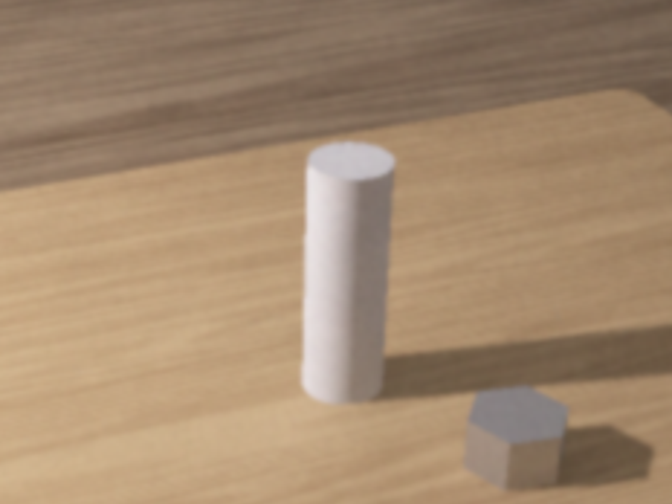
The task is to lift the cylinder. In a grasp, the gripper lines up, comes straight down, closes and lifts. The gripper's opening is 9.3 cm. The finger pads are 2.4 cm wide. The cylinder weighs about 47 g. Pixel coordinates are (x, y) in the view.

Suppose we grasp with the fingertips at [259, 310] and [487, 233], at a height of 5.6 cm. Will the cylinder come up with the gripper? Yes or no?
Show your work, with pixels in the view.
Way in: clear.
The fingers overlap it by 3.0 cm from their tips.
They only catch its edge, so the first finger pushes it aside.
Answer: No
